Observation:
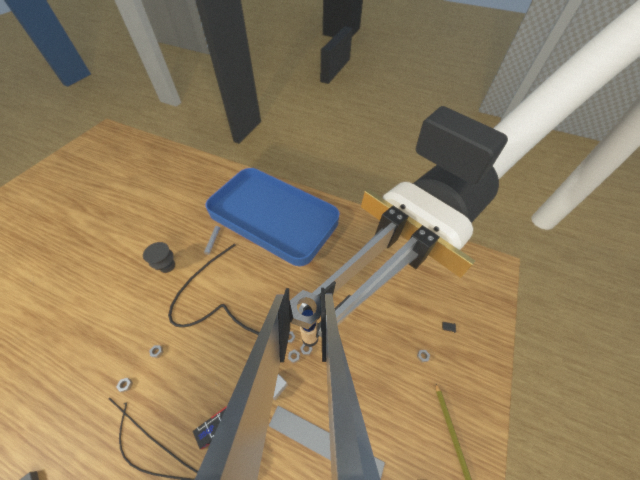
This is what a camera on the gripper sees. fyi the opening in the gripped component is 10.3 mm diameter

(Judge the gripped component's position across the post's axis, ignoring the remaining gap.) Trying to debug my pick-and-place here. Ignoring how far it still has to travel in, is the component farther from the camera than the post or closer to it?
Closer
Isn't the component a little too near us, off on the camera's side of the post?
Yes
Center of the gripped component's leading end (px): [303, 312]
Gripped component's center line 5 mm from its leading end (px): [305, 309]
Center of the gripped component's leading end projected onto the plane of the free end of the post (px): [305, 329]
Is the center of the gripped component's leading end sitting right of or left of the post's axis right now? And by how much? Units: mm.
2.1 mm left
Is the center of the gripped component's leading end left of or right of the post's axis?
Left
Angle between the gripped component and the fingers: 46.7°
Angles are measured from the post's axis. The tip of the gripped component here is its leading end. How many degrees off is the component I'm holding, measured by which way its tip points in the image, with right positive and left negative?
-13.8°
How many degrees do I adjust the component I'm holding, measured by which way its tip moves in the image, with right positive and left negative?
13.8°
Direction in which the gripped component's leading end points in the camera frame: [-0.24, 0.55, 0.80]
